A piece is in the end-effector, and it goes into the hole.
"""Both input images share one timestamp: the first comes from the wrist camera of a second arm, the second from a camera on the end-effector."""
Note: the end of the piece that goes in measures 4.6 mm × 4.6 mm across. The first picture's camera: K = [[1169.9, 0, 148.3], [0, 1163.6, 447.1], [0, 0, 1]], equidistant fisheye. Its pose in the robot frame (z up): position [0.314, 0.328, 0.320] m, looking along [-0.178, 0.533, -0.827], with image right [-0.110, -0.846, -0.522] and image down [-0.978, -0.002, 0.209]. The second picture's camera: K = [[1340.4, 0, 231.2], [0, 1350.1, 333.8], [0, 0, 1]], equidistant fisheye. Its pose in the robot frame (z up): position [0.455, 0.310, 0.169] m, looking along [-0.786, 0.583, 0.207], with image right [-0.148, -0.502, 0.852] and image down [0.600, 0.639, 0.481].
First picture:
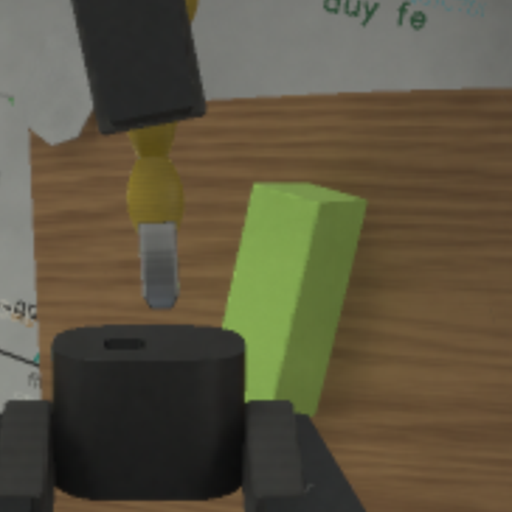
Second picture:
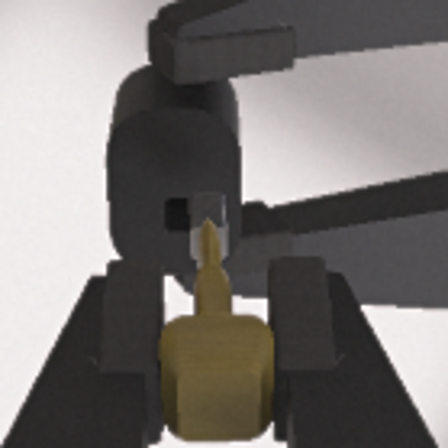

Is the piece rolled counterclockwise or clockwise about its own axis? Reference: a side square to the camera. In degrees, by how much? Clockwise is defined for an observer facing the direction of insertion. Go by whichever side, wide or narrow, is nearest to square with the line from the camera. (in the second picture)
clockwise, 2 degrees
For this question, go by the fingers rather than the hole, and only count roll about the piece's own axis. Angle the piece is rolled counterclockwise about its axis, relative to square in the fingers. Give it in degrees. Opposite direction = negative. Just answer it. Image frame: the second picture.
0
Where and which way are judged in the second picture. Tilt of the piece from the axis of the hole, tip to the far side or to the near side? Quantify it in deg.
near side, 3 degrees
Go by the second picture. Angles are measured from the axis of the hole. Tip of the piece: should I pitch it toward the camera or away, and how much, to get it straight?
Away, 3°
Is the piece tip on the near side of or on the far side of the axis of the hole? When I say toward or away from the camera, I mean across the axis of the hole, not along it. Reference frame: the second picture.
near side
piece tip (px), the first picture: (161, 306)
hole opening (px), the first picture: (124, 344)
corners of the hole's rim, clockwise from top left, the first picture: (104, 339), (144, 338), (144, 349), (103, 349)
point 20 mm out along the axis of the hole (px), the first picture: (123, 190)
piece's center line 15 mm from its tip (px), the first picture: (155, 188)
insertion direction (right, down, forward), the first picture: [0.00, 0.94, 0.34]
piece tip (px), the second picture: (206, 201)
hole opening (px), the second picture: (183, 215)
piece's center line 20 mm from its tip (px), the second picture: (211, 281)
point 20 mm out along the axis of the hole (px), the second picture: (181, 285)
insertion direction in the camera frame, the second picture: [-0.02, -0.51, 0.86]
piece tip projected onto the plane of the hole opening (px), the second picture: (206, 183)
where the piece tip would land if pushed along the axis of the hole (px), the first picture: (161, 350)
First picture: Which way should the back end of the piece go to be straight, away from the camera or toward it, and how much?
Away from the camera, 2 degrees.
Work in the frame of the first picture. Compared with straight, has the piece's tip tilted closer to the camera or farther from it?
Farther from the camera.
